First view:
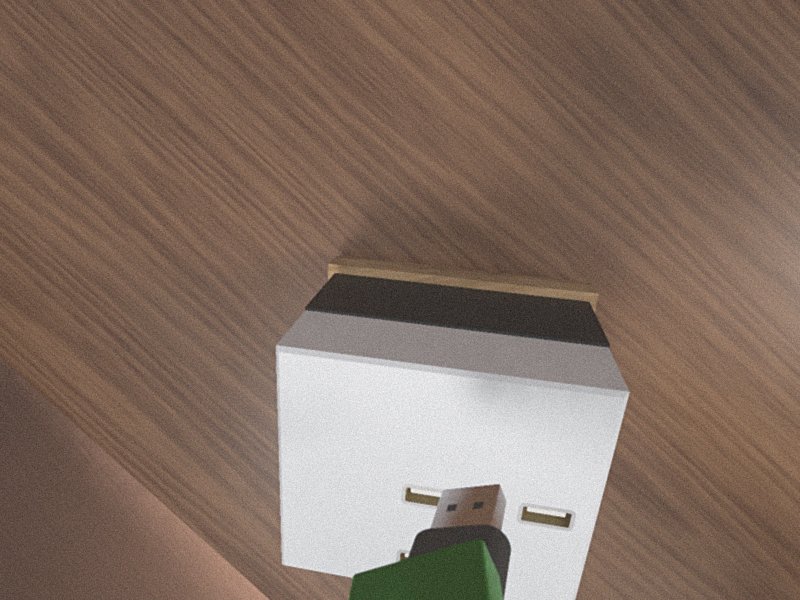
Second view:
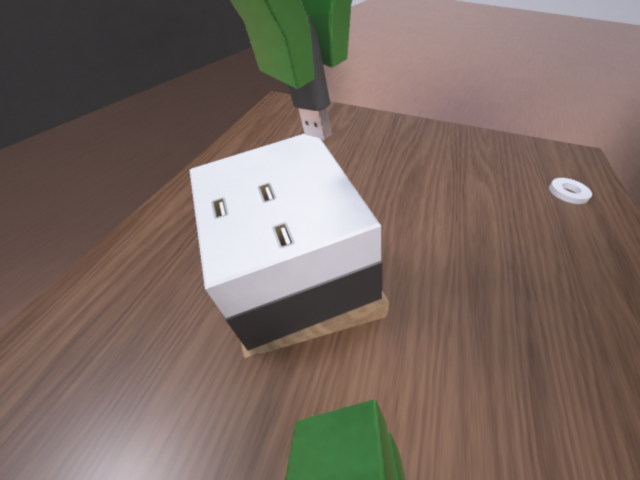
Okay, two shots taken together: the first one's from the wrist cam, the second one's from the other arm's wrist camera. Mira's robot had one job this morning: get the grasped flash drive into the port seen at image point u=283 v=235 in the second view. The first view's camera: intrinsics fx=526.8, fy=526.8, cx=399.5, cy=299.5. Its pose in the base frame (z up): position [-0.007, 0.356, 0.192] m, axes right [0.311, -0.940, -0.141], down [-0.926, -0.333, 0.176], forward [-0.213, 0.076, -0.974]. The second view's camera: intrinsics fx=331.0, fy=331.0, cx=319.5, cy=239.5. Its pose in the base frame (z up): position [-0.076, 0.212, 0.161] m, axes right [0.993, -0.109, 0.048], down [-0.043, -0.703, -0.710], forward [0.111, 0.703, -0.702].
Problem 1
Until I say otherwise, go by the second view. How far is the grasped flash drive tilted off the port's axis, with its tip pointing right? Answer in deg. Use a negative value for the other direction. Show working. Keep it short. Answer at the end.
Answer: Tip at [318, 135]
10 mm back along its center line: [312, 110]
If it were straight, that would be at [314, 112]
The difference has a component of 1.4 px left
At about 2.57 px/mm, that's 1.4 / 2.57 = 0.5 mm
Its tail end leans asin(0.5 / 10) = 3° that way, so its tip points right
Answer: +3
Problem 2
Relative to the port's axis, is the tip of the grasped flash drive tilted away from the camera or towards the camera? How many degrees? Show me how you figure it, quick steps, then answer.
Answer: If it were straight, the grasped flash drive would be seen about 60° from end-on
It's seen about 68° from end-on
Its tail end leans 68 - 60 = 8° away from the camera, so its tip points towards the camera
Answer: 8° towards
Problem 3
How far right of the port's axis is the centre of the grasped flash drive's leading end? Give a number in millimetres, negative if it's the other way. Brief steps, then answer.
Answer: Tip at [318, 135], port at [283, 235]
Gap along the axis ≈ 27.0 mm
Pushed straight in, it lands at [326, 186]
Its miss has a component of 52.6 px right
Scale that way ≈ 2.25 px/mm
Offset = 52.6 / 2.25 = 23.4 mm
Answer: +23.4
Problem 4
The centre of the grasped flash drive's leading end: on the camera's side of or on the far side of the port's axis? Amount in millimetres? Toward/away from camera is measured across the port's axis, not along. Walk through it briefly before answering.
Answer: The second view: tip at [318, 135], port at [283, 235]
The first view: tip at [474, 495], port at [546, 516]
Let g be the gap along the axis, d the offset away from the second view's camera, and s the offset to the right in the second view
s ≈ 23.3 mm
In the second view it looks 34.6 mm out along the axis: 0.7 g + 0.71 d - 0.08 s = 34.6
In the first view it looks -4.5 mm out along the axis: 0.68 g - 0.3 d - 0.67 s = -4.5
Solving: g = 27.2 mm, d = 24.6 mm
Answer: 24.6 mm to the far side
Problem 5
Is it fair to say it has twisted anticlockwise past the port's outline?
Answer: Yes
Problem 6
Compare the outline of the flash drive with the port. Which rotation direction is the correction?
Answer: Clockwise
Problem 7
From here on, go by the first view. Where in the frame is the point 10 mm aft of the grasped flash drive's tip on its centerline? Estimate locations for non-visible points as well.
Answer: [464, 533]
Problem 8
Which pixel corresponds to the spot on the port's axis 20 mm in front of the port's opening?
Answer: [555, 583]
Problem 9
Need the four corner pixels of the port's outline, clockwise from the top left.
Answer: [523, 505], [572, 513], [568, 528], [520, 520]
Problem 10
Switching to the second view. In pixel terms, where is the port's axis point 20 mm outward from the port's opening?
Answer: [271, 199]
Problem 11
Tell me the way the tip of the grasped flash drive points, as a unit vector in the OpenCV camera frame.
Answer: [0.21, 0.74, 0.64]
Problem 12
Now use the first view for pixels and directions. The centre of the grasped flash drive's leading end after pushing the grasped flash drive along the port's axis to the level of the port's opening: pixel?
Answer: [477, 417]
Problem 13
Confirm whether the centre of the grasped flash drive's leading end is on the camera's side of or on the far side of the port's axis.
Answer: camera's side
